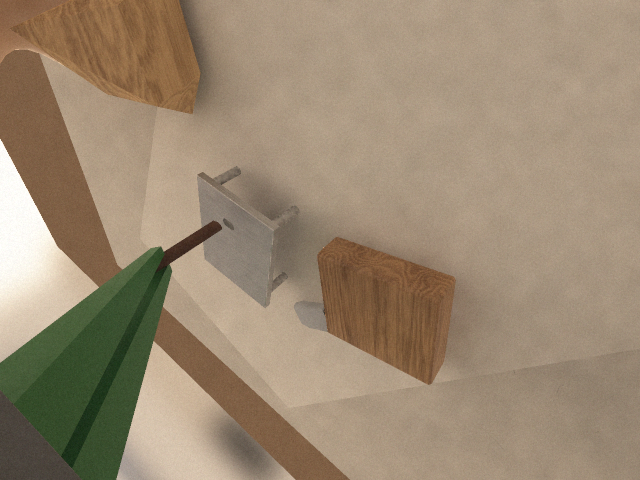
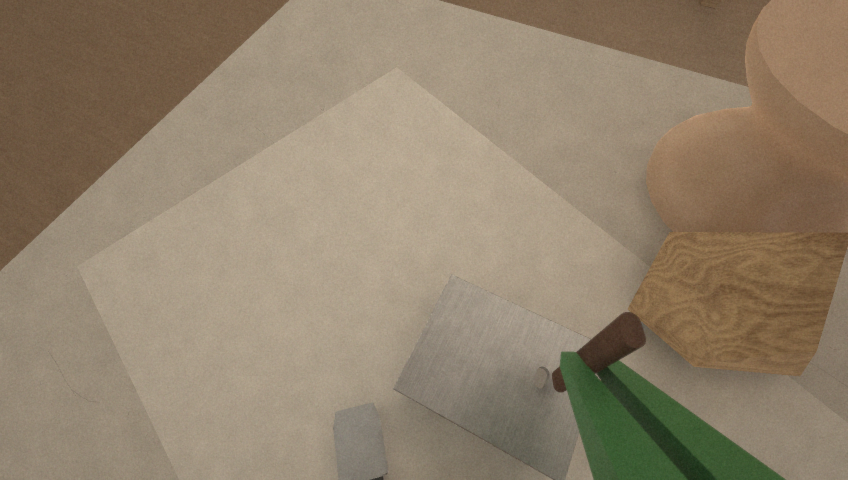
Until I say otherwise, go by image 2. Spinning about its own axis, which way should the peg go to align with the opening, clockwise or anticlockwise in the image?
It should go clockwise.

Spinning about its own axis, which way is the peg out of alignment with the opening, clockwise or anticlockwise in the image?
It's out anticlockwise.

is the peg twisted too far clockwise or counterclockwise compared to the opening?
counterclockwise

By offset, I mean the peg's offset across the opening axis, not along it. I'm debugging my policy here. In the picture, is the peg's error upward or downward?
Downward

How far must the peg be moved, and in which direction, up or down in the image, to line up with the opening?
3 mm up

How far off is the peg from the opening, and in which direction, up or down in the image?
3 mm down

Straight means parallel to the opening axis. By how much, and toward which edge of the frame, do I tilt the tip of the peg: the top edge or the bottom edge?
5° toward the top edge

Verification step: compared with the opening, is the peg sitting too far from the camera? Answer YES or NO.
YES

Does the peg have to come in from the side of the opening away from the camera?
Yes
